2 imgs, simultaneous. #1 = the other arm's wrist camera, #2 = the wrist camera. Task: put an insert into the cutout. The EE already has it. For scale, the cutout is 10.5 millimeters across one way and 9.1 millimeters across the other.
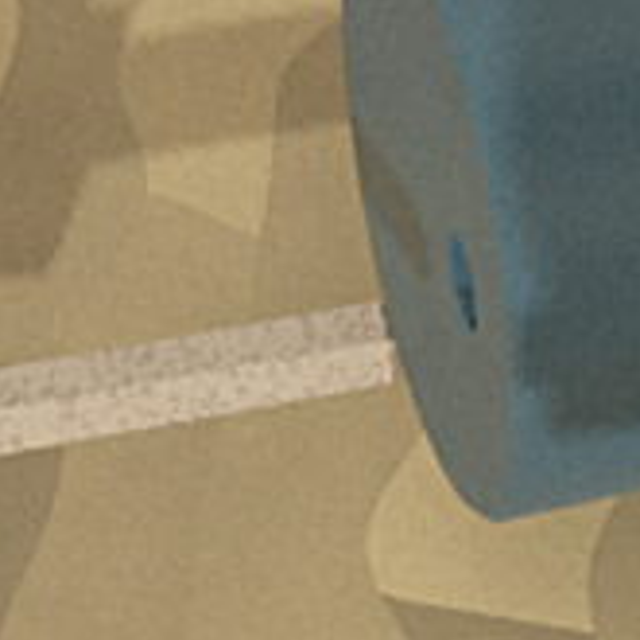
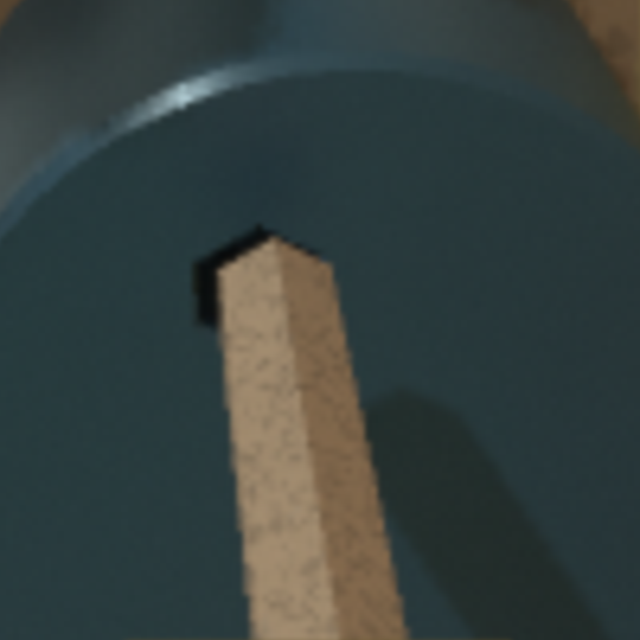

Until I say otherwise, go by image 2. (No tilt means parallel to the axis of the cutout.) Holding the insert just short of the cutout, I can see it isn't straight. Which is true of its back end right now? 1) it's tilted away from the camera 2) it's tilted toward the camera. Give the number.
1

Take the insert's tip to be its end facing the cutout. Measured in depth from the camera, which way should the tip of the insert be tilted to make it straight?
Away from the camera

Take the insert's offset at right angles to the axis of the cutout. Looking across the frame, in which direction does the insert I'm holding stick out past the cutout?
To the right.

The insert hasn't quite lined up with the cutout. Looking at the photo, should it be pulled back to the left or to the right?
It should be pulled back to the left.

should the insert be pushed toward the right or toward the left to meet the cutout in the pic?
toward the left

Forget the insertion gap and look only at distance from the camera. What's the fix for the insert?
Move it away from the camera.

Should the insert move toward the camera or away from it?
away
